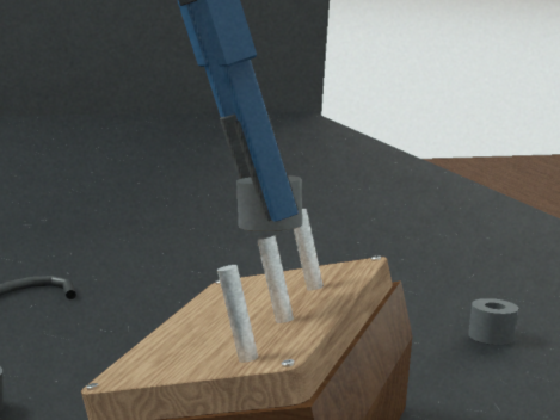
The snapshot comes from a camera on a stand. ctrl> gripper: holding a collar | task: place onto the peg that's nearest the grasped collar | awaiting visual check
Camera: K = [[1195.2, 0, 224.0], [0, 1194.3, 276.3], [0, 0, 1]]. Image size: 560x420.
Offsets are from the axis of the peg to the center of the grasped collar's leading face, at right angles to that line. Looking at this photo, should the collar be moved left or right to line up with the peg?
It should be moved left.
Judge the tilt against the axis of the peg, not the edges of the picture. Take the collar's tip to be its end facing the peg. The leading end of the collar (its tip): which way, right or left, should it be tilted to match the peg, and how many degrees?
Right, 10°
